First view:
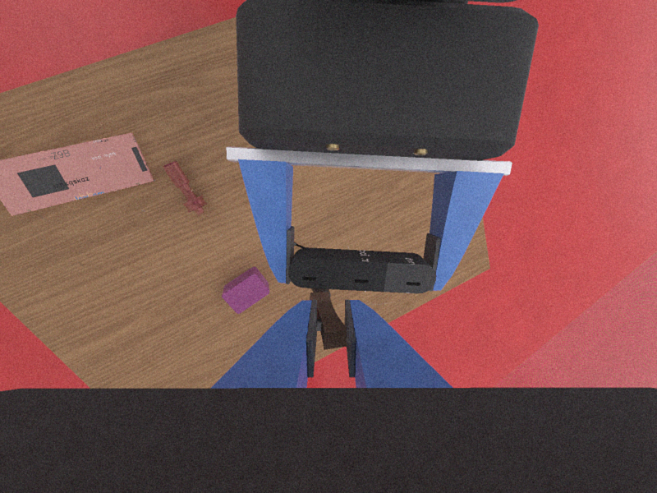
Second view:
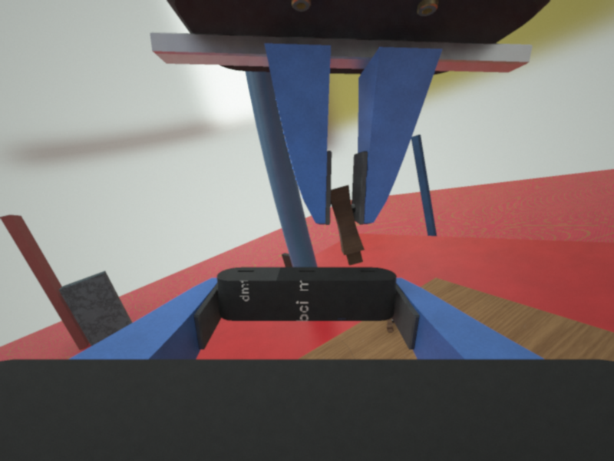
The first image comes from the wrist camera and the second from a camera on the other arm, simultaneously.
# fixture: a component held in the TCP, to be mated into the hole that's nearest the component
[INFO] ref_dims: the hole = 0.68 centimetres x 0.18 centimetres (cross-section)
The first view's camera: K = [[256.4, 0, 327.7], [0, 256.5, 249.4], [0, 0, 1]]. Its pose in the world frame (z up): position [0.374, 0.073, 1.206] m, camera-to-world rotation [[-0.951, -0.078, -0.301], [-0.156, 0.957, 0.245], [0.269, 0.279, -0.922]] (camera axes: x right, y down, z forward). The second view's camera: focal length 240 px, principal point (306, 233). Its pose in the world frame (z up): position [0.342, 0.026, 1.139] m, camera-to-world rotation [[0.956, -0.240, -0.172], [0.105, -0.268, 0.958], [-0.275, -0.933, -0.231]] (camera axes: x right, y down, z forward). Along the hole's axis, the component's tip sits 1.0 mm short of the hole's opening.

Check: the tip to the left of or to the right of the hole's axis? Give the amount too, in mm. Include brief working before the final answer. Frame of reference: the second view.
Tip at (355, 263), hole at (368, 271)
Gap along the axis ≈ 1.0 mm
Pushed straight in, it lands at (355, 265)
Its miss has a component of 12.7 px to the left
Scale that way ≈ 2.47 px/mm
Offset = 12.7 / 2.47 = 5.1 mm
=> left, 5.1 mm
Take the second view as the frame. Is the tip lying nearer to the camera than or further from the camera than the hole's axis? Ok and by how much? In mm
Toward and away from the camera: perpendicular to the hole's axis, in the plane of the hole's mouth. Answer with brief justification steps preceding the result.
The second view: tip at (355, 263), hole at (368, 271)
The first view: tip at (316, 293), hole at (309, 278)
Let g be the gap along the axis, d the offset away from the second view's camera, and s the offset to the right in the second view
s ≈ -5.1 mm
In the second view it looks 2.8 mm out along the axis: 0.95 g + 0.32 d + 0.01 s = 2.8
In the first view it looks 6.2 mm out along the axis: 0.44 g + 0.89 d - 0.09 s = 6.2
Solving: g = 1.0 mm, d = 6.0 mm
=> further, 6.0 mm
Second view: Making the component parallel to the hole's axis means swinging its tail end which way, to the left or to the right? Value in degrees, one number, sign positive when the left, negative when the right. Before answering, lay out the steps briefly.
Tip at (355, 263)
30 mm back along its center line: (338, 195)
If it were straight, that would be at (358, 192)
The difference has a component of 19.7 px to the left
At about 2.48 px/mm, that's 19.7 / 2.48 = 7.9 mm
Its tail end leans asin(7.9 / 30) = 15° that way, so its tip points to the right
=> -15
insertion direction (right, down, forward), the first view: [0.01, -0.33, 0.94]
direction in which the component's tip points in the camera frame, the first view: [-0.26, -0.35, 0.90]
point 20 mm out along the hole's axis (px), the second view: (370, 221)
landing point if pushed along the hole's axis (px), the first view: (316, 292)
